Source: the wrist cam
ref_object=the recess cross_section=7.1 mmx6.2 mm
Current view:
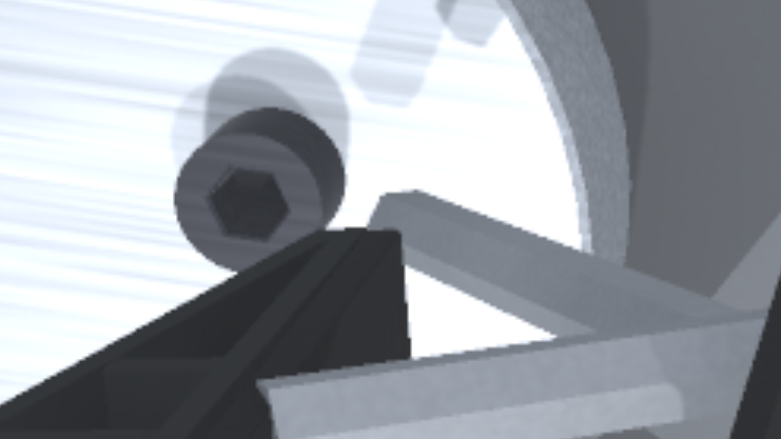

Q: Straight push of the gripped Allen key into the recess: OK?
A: No. Tilt the gripped Allen key's tail end 28° left and 10° down in the image, pivoting on its tip. Twist it 10° clockwise, as seen from its tail end. Move the gripped Allen key 16 mm left and 2 mm down in the image. Then push it straight in.
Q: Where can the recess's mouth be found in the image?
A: (248, 204)
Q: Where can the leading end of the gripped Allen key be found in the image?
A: (401, 222)
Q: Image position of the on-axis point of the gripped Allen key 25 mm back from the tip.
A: (482, 256)
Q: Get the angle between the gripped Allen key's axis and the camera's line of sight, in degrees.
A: 16
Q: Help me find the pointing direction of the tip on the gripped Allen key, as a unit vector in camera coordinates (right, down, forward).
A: [-0.45, -0.07, 0.89]
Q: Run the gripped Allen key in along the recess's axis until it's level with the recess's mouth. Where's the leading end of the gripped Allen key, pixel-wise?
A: (429, 184)
